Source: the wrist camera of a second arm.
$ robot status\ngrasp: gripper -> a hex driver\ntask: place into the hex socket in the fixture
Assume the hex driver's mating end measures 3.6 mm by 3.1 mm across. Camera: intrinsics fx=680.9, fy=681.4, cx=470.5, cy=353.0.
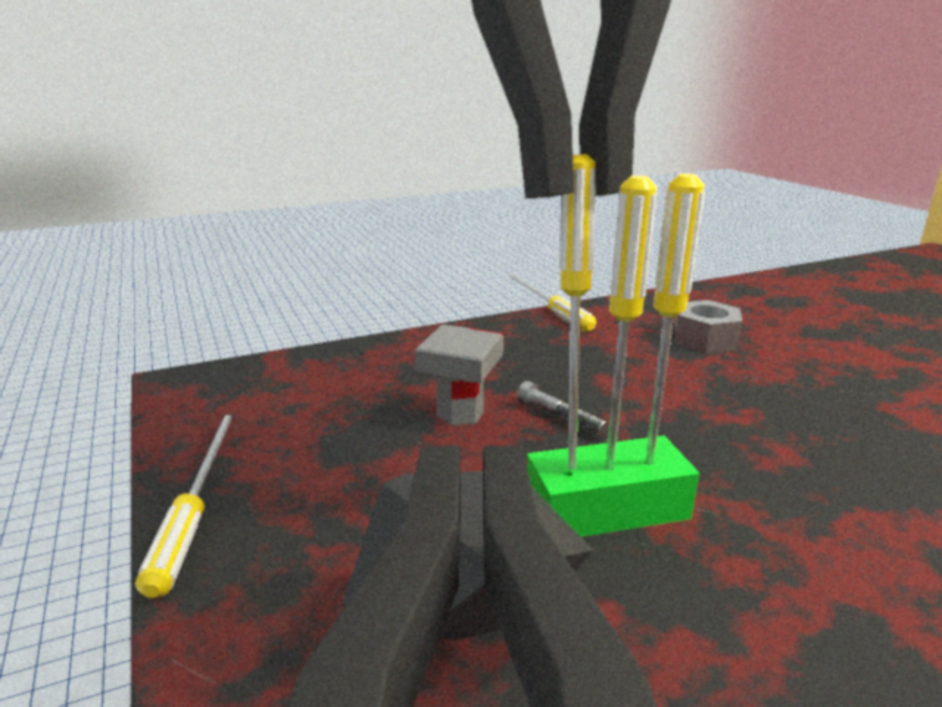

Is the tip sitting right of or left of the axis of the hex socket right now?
Right

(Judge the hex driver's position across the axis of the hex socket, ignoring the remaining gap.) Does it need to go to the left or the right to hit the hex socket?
left

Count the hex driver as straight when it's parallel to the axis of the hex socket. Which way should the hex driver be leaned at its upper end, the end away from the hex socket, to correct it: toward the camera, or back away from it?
Toward the camera

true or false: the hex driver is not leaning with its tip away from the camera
true

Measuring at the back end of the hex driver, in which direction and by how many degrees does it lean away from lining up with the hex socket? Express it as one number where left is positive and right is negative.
+3°

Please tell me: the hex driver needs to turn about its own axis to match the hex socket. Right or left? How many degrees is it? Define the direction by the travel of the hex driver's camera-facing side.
Hard to tell from this view: probably between 29 degrees left and 37 degrees right. A closer look or another angle would help.
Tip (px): (571, 468)
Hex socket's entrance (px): (568, 473)
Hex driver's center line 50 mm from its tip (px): (574, 345)
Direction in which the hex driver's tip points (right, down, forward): [0.01, 0.97, 0.23]
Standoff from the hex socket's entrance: 2 mm
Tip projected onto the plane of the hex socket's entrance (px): (571, 472)
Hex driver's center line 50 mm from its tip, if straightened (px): (580, 353)
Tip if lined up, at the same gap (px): (568, 469)
